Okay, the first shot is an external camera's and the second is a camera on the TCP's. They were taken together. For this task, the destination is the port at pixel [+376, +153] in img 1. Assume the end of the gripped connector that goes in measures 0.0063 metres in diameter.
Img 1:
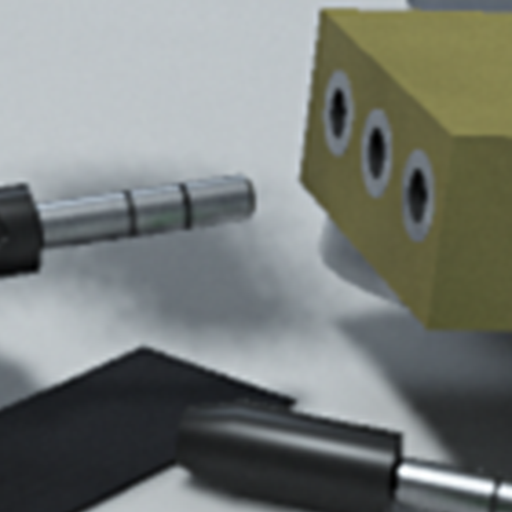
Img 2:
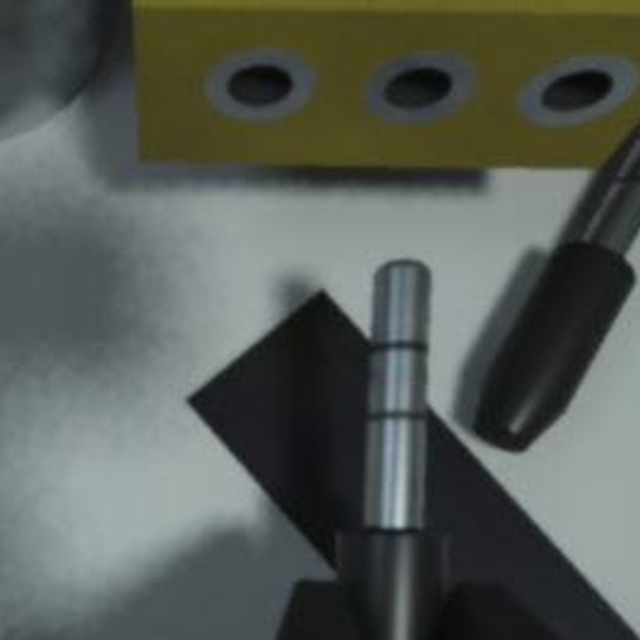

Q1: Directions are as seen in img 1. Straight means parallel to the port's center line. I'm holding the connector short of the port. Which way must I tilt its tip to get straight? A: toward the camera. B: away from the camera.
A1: B

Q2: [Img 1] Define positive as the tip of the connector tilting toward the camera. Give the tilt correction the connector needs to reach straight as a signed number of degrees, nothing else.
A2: -3.5

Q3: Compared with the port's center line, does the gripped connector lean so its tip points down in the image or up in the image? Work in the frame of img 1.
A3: Up

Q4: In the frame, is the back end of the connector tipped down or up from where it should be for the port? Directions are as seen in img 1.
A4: down

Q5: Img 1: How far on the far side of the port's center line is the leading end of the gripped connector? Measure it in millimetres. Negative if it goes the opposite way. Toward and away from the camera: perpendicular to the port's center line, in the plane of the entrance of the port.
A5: 2.2

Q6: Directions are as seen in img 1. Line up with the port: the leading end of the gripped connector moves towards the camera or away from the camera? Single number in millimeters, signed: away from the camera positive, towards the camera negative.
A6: -2.2
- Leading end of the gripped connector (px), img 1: (251, 196)
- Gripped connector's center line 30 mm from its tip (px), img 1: (31, 228)
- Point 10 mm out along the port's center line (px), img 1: (305, 151)
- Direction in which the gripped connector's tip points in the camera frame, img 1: [0.97, -0.13, 0.19]
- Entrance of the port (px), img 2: (418, 88)
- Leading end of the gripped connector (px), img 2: (402, 265)
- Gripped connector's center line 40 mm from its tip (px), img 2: (388, 624)
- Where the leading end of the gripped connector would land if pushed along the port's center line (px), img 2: (401, 125)
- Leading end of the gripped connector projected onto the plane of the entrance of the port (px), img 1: (370, 198)

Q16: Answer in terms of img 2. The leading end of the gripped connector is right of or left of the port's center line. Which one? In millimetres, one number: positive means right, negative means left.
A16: -1.8

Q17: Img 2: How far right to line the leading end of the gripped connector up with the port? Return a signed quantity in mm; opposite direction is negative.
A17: 1.8
